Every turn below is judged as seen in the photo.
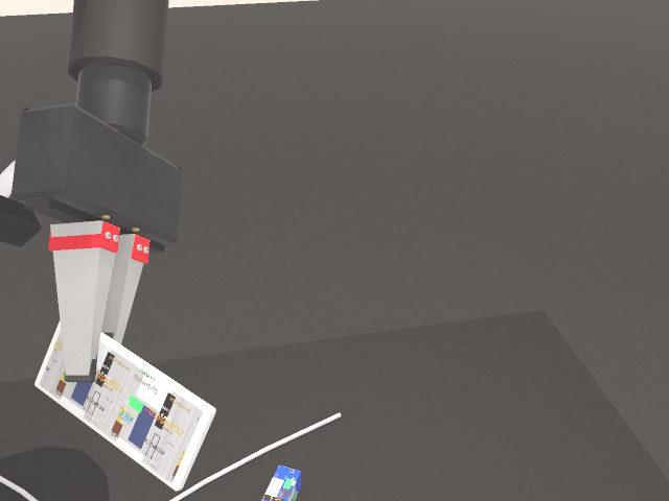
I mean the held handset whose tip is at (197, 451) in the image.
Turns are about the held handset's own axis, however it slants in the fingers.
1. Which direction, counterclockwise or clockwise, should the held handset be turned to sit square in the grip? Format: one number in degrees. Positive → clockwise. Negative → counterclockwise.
10

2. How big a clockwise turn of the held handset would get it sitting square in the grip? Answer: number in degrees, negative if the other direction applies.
10
